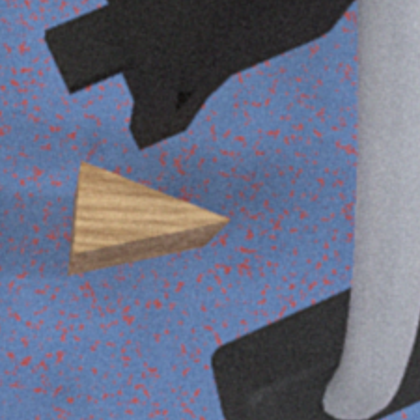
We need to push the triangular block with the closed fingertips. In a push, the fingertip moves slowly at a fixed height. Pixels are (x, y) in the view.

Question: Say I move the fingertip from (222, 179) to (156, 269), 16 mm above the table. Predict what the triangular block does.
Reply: It slides, and turns clockwise by about 60° (seen from above).
